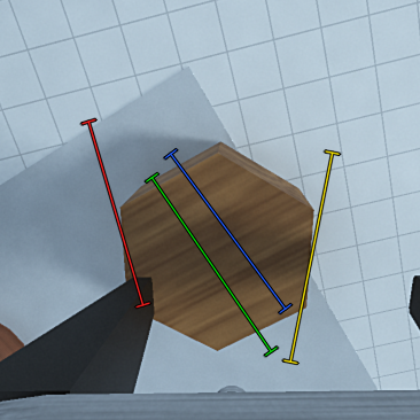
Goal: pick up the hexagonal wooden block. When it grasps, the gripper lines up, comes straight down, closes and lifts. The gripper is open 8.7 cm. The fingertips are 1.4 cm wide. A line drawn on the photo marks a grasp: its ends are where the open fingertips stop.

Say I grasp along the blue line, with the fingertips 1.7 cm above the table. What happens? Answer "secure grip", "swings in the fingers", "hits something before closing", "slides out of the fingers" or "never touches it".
secure grip
